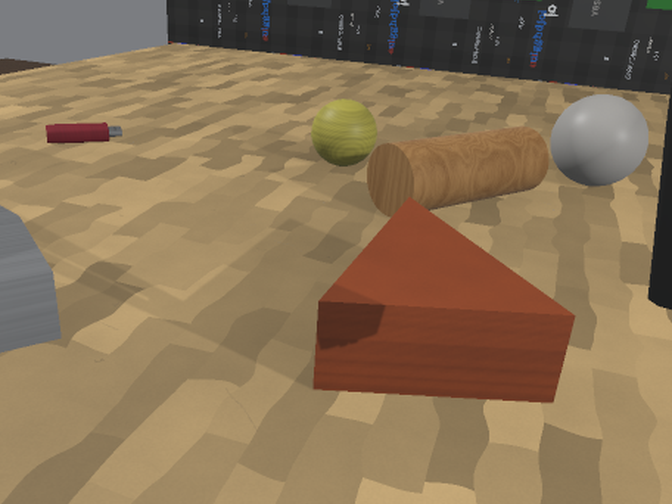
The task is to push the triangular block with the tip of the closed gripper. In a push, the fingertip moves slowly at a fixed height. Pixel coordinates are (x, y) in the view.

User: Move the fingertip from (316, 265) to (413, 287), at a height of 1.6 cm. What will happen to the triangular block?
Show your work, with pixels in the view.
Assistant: In the view, it goes mostly right.
The center of mass is at (425, 302).
The push's line passes above the center of mass.
Pushing right, above the center of mass, turns it clockwise.
Answer: It slides, and turns clockwise by about 15° (seen from above).
